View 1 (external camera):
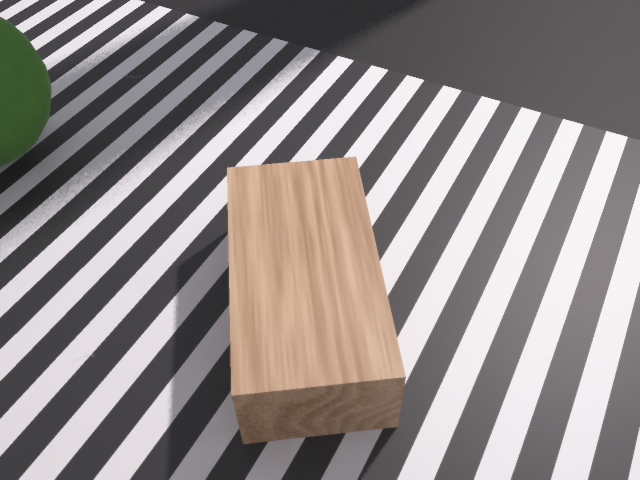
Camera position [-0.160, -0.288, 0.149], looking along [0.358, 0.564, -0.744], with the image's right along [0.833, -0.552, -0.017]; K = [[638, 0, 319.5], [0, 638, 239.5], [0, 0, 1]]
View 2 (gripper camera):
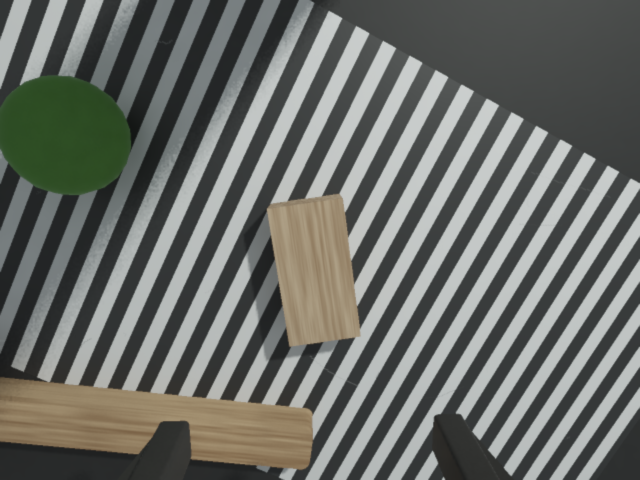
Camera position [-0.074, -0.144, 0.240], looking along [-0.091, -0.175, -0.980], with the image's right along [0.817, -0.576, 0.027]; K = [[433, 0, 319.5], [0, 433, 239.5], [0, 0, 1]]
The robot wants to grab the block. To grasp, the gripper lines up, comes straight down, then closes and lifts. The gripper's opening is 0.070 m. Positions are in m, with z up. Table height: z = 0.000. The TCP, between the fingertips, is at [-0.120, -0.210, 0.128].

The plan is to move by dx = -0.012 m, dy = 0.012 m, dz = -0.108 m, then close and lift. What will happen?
A finger hits the block on the way in.
